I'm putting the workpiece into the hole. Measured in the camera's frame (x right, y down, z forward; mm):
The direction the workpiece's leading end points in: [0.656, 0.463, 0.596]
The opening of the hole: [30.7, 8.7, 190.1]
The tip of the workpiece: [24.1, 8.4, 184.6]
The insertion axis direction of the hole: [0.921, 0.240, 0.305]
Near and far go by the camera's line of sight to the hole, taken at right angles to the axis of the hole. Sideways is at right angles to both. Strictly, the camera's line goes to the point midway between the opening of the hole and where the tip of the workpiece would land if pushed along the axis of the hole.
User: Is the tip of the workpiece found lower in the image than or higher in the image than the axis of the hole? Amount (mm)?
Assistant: 1.4 mm lower

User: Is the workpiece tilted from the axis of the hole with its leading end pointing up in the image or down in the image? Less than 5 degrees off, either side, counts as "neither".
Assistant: Down

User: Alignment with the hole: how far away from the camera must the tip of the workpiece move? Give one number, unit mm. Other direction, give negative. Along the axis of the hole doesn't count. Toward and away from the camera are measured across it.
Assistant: 3.2

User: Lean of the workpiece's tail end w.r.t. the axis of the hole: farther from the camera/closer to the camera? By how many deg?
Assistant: 21 degrees closer
